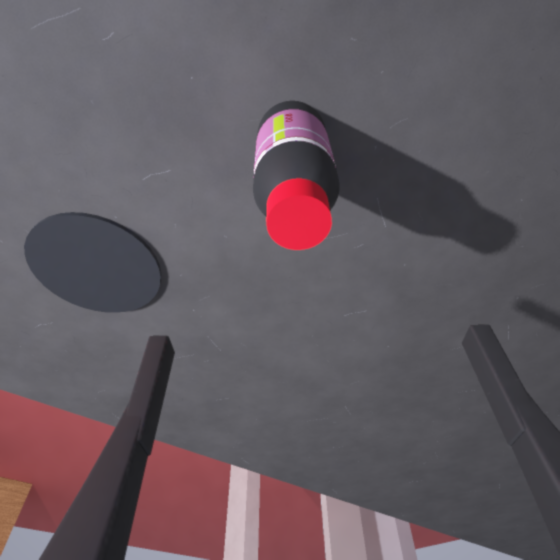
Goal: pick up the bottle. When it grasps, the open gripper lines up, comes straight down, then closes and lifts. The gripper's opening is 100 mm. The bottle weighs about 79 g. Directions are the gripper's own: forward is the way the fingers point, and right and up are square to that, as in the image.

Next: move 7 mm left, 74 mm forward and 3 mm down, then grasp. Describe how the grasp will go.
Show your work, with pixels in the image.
Open fingertips: (190, 228) and (393, 220)
Their height above the table: 75 mm
Way in: clear.
The fingers overlap it by 20 mm from their tips.
They meet a corner or a slope.
That's too steep for friction to hold.
Answer: It slips out of the fingers as they lift.

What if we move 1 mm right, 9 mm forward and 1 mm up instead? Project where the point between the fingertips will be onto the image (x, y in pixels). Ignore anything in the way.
(318, 317)

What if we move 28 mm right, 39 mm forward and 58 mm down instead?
(361, 347)

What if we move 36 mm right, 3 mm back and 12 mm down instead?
(419, 364)

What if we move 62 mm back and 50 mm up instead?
(370, 474)
